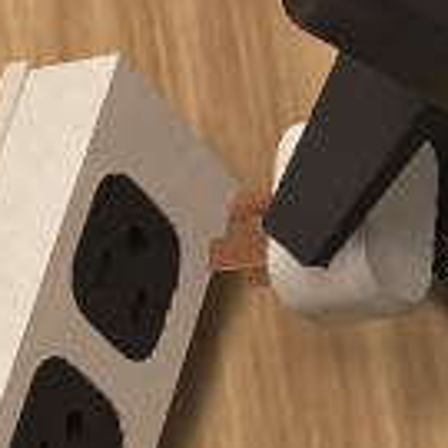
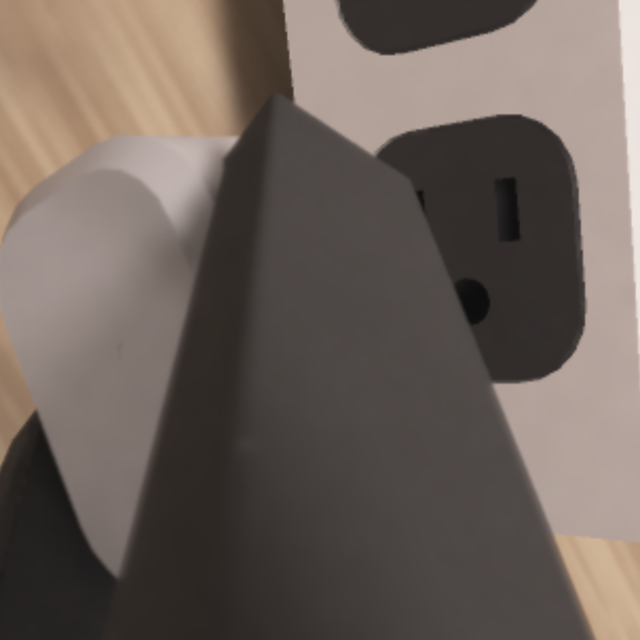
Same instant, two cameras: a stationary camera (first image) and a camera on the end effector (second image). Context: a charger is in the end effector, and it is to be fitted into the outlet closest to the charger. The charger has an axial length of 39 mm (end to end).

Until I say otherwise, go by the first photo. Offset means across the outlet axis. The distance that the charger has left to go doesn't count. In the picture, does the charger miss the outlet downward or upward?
It misses upward in the picture.
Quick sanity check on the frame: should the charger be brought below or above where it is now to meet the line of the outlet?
Below
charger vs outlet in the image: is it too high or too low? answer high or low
high
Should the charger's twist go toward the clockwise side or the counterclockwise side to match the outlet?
clockwise
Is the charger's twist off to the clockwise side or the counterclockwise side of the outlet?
counterclockwise
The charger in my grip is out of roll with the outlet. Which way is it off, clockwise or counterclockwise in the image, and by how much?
Counterclockwise, by 17°.
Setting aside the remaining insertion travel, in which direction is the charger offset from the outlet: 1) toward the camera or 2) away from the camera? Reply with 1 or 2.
2
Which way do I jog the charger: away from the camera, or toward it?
toward
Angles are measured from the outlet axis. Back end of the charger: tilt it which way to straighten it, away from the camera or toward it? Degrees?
Away from the camera, 2°
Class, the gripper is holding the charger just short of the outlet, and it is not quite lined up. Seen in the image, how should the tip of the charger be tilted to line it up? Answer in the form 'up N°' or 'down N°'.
up 2°
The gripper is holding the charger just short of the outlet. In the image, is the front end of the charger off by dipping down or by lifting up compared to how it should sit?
down
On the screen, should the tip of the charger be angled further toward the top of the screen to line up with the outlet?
Yes
